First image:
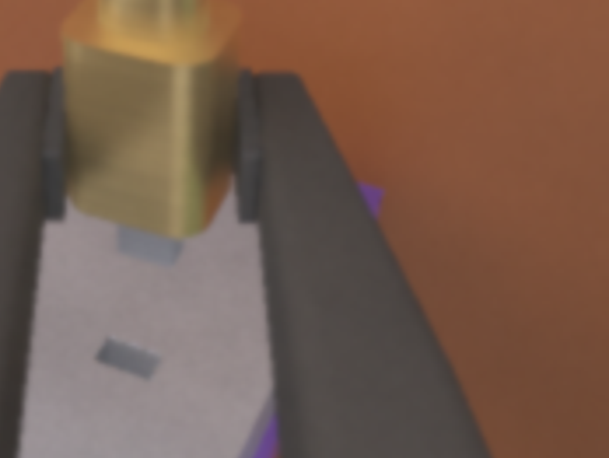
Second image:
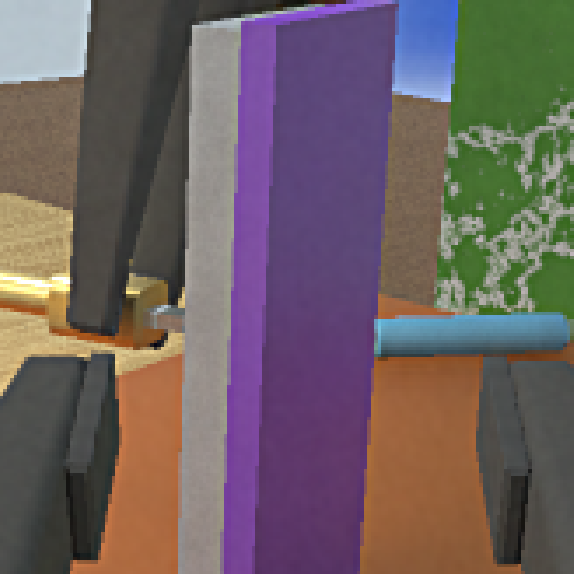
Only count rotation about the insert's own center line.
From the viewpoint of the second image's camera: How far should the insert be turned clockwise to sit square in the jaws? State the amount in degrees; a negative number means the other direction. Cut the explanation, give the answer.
22
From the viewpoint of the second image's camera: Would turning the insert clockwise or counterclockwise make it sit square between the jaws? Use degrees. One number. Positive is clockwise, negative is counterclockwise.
22
